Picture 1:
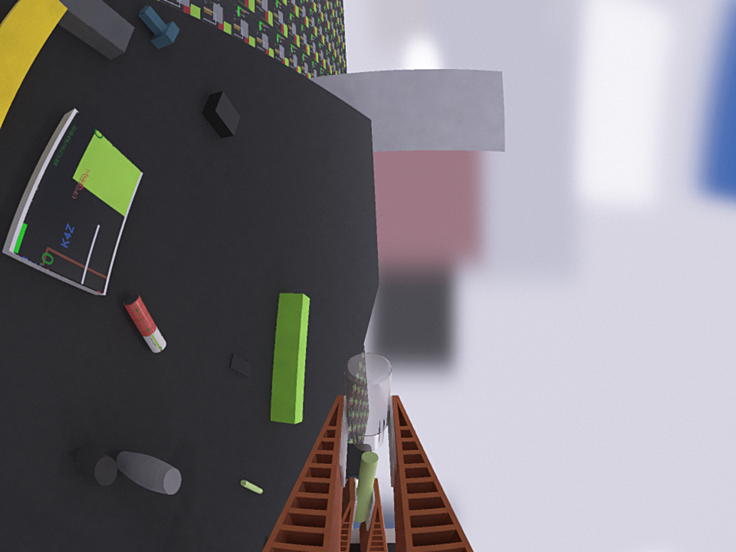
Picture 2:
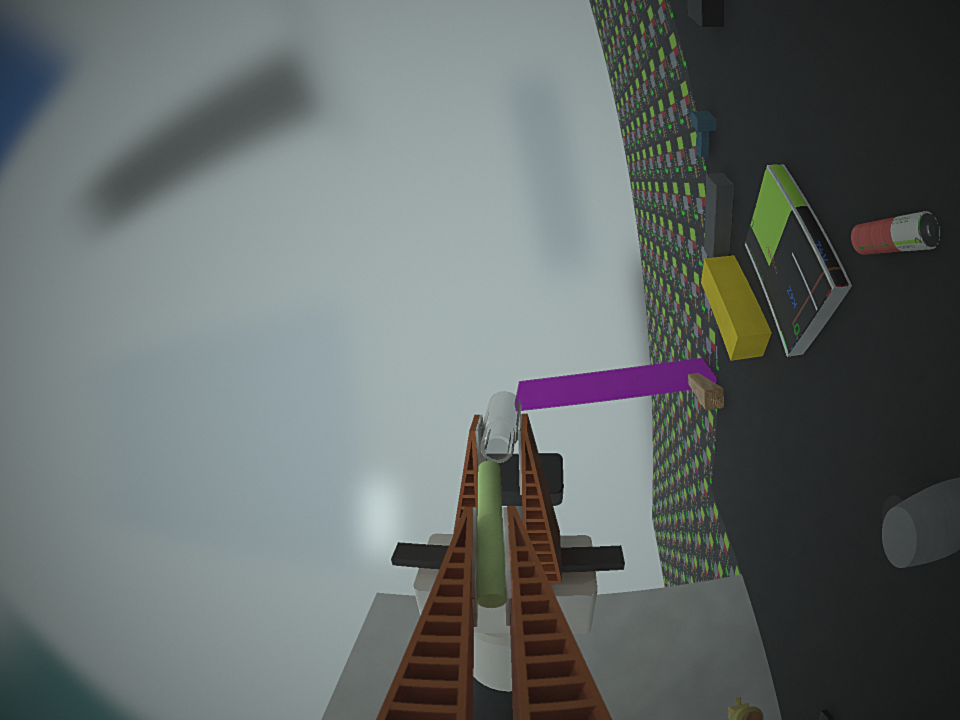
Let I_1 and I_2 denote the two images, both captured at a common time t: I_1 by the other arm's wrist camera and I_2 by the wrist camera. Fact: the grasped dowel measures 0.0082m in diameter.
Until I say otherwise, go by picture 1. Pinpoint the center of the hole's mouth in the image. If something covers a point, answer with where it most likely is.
(367, 439)

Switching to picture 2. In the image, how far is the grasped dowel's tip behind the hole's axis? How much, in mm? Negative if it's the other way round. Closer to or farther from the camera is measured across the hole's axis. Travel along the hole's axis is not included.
-2.1

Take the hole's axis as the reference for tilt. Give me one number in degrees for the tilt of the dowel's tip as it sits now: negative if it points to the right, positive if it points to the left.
+8°

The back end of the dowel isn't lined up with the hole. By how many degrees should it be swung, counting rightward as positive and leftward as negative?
-8°

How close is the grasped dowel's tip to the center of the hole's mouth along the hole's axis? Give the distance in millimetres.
19.0 mm

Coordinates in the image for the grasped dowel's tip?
(489, 468)

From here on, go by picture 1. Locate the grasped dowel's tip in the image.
(370, 457)

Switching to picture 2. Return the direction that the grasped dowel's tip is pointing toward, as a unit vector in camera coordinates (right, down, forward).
[0.00, -0.46, 0.89]

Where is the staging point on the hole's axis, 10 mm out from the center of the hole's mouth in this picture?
(494, 461)

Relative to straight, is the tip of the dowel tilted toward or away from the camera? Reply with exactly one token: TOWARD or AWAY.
TOWARD

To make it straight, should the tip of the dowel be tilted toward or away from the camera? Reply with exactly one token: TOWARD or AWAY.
AWAY

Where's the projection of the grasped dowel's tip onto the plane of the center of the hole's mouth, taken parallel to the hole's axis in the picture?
(494, 444)

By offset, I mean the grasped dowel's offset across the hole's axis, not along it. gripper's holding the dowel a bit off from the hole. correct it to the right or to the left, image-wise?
to the right

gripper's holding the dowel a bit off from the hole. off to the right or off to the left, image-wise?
to the left

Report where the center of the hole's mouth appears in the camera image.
(497, 449)

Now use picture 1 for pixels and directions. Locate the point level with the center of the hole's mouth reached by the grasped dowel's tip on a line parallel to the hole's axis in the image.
(370, 434)

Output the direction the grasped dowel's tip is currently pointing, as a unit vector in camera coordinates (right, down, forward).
[0.11, -0.95, -0.28]

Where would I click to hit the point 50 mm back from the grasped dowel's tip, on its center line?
(360, 511)

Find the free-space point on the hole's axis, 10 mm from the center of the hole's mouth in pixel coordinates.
(367, 451)

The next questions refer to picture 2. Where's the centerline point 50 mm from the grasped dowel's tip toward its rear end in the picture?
(491, 581)
